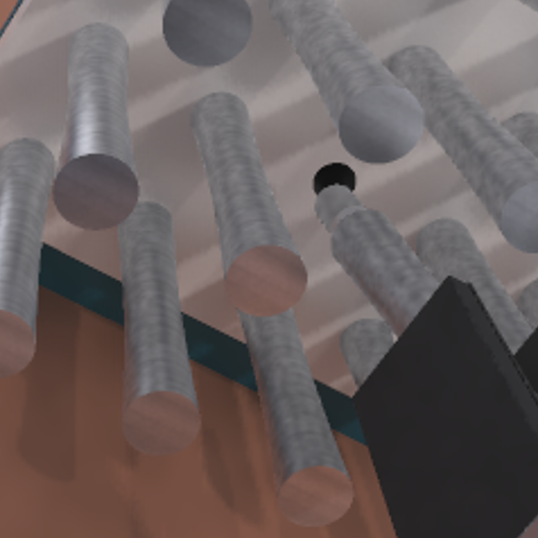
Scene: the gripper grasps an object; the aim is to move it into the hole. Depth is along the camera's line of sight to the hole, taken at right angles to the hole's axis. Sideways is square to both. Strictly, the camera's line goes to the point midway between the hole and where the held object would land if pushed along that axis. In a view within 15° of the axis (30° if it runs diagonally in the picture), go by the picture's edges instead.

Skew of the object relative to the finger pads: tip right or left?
Left
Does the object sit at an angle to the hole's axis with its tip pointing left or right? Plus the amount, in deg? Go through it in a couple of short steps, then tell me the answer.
Tip at (333, 202)
20 mm back along its center line: (390, 274)
If it were straight, that would be at (368, 277)
The difference has a component of 20.7 px right
At about 6.83 px/mm, that's 20.7 / 6.83 = 3.0 mm
Its back end leans asin(3.0 / 20) = 9° that way, so its tip points left
So: 9° left
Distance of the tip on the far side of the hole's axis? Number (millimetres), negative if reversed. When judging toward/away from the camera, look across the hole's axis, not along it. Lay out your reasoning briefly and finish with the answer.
Tip at (333, 202), hole at (334, 182)
Gap along the axis ≈ 12.5 mm
Pushed straight in, it lands at (315, 165)
Its miss has a component of 23.1 px towards the camera
Scale that way ≈ 4.81 px/mm
Offset = 23.1 / 4.81 = 4.8 mm
So: -4.8
